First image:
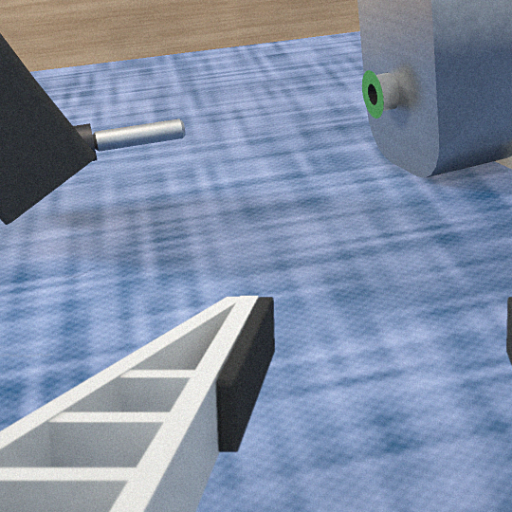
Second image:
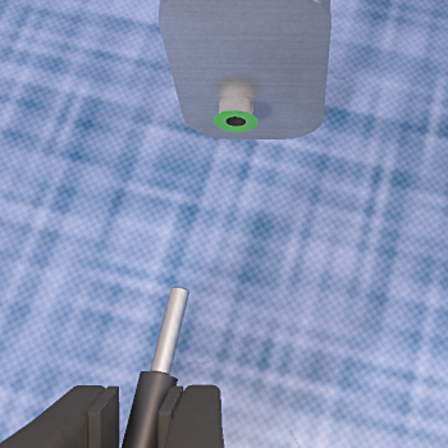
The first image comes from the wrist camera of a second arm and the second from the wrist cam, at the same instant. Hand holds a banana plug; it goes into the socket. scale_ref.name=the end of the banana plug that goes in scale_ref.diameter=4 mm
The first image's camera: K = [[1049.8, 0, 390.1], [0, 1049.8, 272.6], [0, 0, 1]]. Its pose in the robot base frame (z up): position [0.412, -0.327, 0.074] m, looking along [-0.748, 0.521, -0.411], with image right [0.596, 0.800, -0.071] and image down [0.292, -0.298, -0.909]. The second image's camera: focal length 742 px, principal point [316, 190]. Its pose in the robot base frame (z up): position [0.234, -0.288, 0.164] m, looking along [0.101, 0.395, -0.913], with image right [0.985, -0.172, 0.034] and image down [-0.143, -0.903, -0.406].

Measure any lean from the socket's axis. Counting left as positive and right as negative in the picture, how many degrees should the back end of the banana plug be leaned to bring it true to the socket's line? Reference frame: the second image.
-9.5°
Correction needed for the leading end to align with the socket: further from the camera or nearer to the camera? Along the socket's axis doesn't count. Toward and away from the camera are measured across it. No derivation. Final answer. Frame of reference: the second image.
Nearer
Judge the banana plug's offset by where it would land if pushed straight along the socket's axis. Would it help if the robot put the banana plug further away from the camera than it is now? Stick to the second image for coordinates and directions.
No
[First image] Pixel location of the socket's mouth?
[372, 94]
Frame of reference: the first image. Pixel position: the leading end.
[184, 128]
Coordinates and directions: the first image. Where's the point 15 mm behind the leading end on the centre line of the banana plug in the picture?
[109, 139]
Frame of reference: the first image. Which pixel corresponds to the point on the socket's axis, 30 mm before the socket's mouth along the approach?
[237, 121]
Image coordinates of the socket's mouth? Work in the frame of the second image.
[235, 121]
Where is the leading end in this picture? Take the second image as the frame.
[180, 288]
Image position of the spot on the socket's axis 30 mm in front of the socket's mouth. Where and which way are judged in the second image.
[230, 247]
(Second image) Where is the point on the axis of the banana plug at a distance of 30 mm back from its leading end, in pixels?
[143, 439]
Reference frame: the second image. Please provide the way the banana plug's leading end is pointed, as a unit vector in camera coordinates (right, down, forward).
[0.16, -0.90, 0.41]
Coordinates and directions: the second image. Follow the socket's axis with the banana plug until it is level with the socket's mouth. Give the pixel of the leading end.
[191, 125]
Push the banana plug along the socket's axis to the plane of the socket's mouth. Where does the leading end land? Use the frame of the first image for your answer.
[352, 94]
